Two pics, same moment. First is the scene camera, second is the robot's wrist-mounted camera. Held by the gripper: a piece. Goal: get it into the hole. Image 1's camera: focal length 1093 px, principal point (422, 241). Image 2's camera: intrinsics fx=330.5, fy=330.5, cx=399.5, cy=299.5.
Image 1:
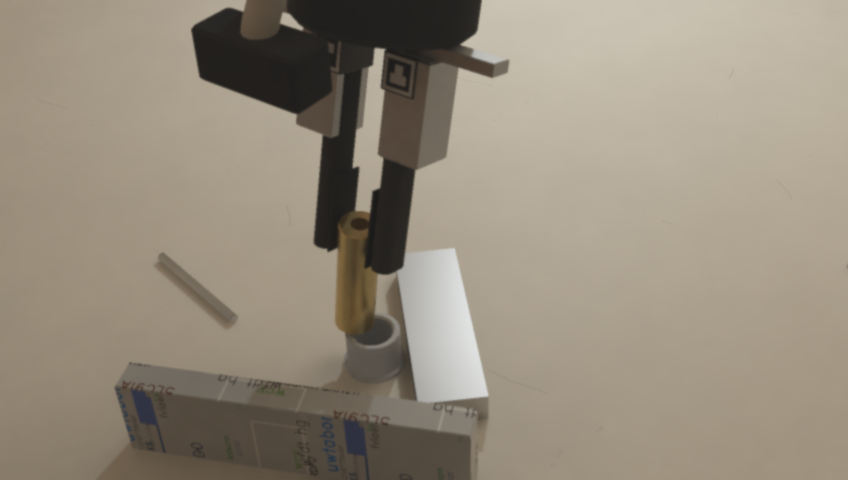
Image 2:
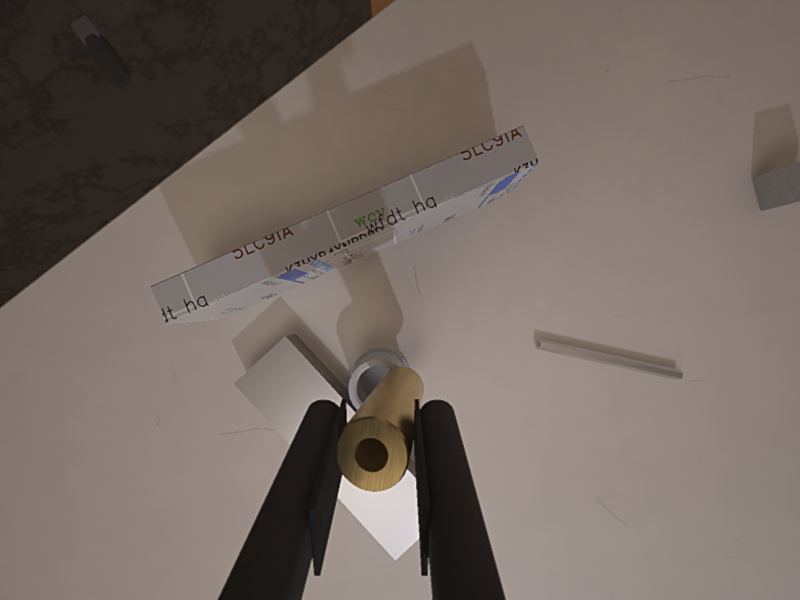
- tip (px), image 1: (354, 320)
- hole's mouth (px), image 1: (372, 330)
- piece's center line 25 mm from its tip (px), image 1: (356, 283)
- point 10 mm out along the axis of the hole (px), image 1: (371, 314)
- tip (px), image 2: (401, 388)
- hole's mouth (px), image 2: (378, 388)
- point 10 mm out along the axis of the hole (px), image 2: (376, 394)
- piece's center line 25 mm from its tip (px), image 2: (393, 406)
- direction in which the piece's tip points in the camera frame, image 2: [0.13, -0.01, 0.99]
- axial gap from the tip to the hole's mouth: 1.5 mm
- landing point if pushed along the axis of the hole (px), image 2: (401, 387)
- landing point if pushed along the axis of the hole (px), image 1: (354, 322)
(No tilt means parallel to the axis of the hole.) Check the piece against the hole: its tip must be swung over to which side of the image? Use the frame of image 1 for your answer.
Right
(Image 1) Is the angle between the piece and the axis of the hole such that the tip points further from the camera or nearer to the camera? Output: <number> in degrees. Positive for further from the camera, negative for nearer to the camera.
4
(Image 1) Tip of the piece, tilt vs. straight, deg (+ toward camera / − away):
-4°
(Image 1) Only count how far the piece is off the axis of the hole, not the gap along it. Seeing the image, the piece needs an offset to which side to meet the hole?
The right
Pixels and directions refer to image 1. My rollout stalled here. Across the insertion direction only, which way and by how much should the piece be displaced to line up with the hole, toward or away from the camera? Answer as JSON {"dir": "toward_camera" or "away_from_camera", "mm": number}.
{"dir": "toward_camera", "mm": 6.8}
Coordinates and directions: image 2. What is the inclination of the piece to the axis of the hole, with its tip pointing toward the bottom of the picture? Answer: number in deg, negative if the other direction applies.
-1
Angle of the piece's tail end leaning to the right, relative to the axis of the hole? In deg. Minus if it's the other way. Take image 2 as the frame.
-8
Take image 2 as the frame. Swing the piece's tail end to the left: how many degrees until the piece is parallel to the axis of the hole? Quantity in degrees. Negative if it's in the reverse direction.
-8
